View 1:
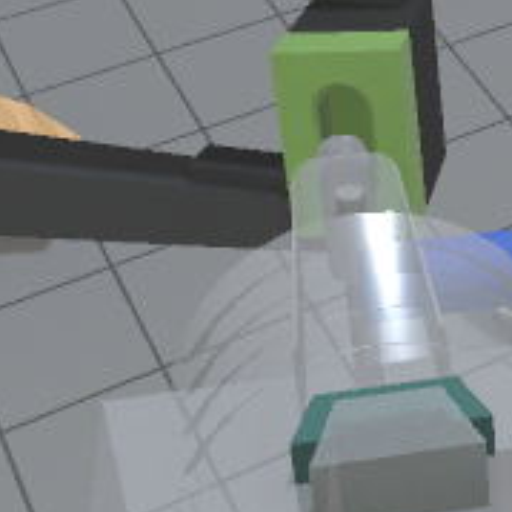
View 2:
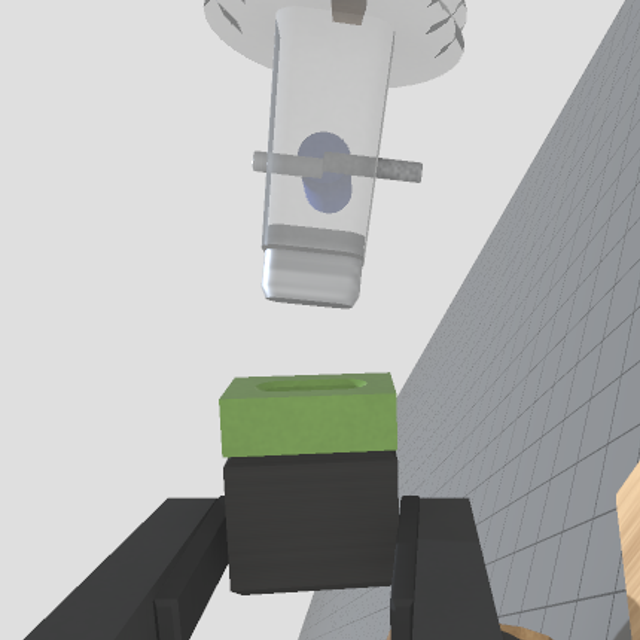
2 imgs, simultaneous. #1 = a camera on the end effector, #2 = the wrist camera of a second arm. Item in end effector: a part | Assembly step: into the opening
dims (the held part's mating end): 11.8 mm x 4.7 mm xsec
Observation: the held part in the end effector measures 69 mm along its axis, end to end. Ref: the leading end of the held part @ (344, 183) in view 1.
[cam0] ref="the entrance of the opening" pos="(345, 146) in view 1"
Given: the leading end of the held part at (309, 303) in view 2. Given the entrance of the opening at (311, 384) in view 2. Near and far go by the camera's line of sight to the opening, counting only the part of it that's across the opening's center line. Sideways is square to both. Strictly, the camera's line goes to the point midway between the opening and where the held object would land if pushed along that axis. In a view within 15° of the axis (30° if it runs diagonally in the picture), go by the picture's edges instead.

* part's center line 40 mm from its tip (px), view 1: (383, 448)
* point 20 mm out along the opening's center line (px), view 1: (301, 228)
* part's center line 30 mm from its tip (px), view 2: (333, 64)
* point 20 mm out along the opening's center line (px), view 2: (304, 216)
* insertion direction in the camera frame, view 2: [0.01, 0.99, 0.17]
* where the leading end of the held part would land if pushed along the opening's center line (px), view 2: (312, 381)
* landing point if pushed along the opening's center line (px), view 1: (363, 146)
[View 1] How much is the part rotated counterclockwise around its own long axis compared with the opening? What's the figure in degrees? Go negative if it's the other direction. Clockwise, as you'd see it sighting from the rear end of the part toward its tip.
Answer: -1
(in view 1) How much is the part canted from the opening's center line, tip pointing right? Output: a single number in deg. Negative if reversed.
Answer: -16
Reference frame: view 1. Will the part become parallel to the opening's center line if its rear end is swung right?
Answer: no
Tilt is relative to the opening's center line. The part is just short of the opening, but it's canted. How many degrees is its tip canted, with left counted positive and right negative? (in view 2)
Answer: +8°
